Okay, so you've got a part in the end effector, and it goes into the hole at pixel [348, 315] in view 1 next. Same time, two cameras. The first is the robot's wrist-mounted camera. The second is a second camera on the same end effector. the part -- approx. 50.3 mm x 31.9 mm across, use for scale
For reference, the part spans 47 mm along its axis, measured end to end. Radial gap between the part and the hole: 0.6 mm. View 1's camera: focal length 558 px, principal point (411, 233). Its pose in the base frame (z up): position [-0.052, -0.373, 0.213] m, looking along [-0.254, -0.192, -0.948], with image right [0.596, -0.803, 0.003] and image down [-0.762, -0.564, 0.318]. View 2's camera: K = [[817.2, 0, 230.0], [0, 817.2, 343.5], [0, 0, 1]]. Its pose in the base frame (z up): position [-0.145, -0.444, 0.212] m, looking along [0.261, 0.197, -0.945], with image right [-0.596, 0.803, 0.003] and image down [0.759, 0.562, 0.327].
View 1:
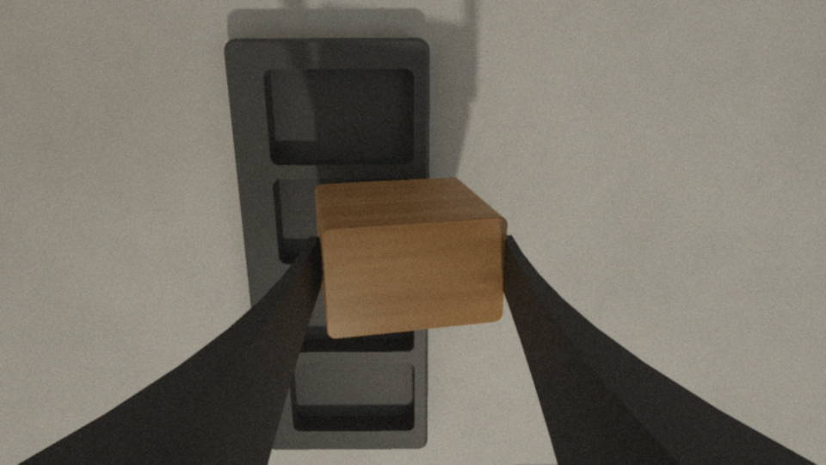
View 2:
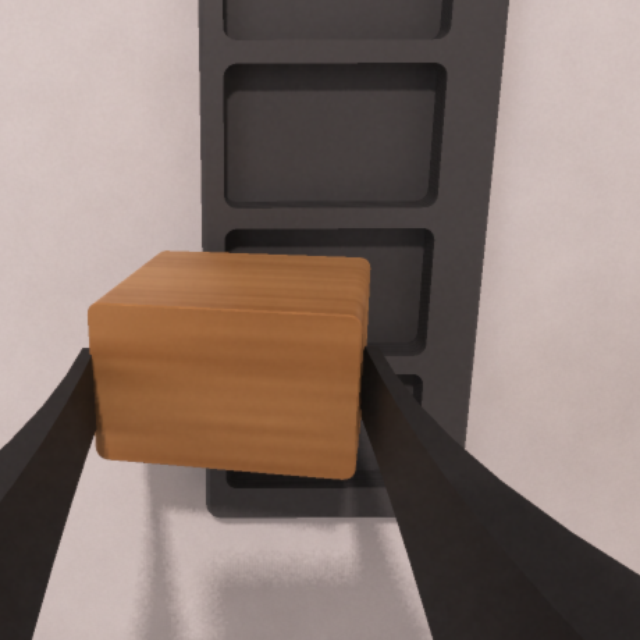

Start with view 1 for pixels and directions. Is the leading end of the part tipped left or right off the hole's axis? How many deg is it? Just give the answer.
11° left
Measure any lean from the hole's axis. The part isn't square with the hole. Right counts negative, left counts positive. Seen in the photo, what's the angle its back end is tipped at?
-11°
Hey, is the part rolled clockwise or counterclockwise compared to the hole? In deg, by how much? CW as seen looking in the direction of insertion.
0°
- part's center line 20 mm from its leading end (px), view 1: (400, 244)
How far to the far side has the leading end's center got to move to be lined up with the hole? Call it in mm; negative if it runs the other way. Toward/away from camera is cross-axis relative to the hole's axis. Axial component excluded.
+43.6
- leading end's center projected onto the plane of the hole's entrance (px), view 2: (258, 305)
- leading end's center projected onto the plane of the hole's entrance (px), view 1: (391, 215)
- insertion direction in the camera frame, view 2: [0.00, -0.33, 0.95]
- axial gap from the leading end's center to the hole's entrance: 12.3 mm
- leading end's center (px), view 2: (260, 319)
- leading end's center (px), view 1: (389, 225)
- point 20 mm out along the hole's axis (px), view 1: (343, 340)
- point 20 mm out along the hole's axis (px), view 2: (344, 145)
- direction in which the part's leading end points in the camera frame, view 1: [-0.20, -0.32, 0.93]
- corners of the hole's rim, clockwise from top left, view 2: (223, 63), (448, 62), (437, 207), (224, 208)
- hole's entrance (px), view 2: (333, 137)
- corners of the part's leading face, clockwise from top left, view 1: (314, 184), (460, 176), (458, 261), (320, 273)
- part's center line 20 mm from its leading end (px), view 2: (246, 346)
